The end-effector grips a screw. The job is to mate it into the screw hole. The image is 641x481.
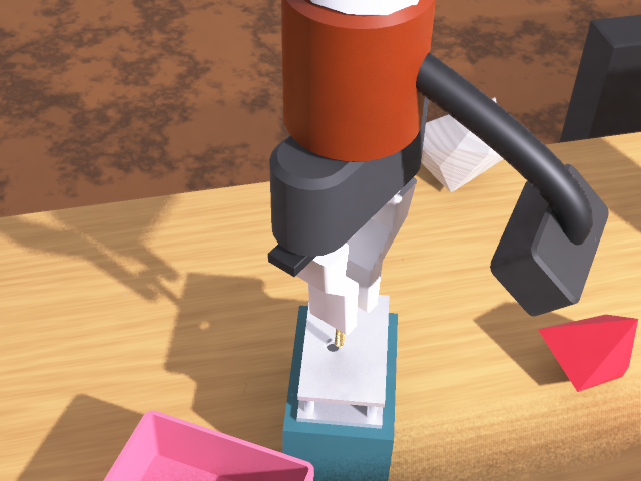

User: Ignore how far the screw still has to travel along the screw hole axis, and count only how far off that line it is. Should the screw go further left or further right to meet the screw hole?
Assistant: left
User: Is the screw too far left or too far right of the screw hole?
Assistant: right
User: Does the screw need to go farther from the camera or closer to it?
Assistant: Farther from the camera, by 2.0 mm.
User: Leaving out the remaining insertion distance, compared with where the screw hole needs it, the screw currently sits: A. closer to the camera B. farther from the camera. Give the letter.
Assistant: A
